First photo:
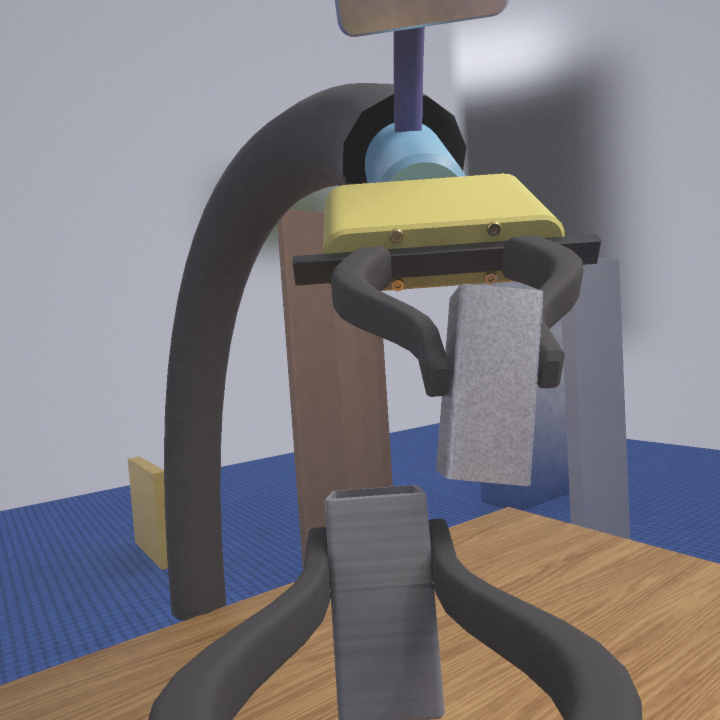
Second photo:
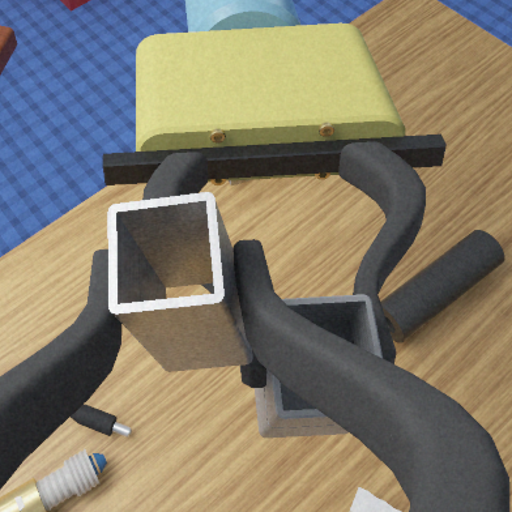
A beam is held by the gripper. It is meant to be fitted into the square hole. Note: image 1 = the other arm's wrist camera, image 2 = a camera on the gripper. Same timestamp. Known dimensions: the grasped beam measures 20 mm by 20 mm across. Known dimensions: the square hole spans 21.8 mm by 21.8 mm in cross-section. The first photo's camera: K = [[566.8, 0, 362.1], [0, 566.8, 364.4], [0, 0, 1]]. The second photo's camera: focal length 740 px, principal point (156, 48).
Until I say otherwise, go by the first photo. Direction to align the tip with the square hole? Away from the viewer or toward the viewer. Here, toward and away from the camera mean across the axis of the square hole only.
Away
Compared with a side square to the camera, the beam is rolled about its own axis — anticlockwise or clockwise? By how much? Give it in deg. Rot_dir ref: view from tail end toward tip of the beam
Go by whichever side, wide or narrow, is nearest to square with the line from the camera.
12° anticlockwise
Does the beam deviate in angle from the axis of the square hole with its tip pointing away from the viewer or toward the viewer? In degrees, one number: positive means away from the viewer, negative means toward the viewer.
3
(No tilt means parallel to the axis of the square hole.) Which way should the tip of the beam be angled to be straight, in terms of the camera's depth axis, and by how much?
Toward the camera, 3°
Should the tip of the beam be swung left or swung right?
It should be swung right.
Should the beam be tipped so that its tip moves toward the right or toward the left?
Its tip should move toward the right.
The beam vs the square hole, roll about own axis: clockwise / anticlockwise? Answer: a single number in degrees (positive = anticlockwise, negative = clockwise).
1
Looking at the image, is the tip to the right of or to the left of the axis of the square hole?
Right
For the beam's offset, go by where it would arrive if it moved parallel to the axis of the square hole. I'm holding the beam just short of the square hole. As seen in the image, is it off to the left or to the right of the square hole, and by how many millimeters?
To the right, 27.1 mm
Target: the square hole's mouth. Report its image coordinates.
(374, 491)
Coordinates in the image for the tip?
(480, 477)
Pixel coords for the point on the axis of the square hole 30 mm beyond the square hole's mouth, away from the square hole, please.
(366, 378)
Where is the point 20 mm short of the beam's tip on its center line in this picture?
(485, 397)
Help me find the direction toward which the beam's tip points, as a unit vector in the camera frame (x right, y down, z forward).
[-0.09, 0.99, -0.07]
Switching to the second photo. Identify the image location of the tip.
(204, 321)
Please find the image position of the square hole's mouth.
(325, 354)
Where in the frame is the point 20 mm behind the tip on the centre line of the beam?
(188, 295)
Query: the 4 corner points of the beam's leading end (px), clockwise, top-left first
(158, 282), (243, 272), (253, 363), (163, 372)
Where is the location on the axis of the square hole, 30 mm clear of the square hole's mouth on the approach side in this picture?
(349, 325)
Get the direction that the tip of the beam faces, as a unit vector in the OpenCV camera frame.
[0.21, 0.56, 0.80]
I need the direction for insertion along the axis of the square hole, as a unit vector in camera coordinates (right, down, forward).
[0.04, 0.53, 0.85]
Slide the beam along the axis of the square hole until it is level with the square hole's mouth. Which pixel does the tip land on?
(204, 323)
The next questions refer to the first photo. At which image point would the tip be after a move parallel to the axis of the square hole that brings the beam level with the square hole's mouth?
(481, 486)
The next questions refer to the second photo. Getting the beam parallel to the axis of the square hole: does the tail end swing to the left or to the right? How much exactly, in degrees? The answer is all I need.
9° right
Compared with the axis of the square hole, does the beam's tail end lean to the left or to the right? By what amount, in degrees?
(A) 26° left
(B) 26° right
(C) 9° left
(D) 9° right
C
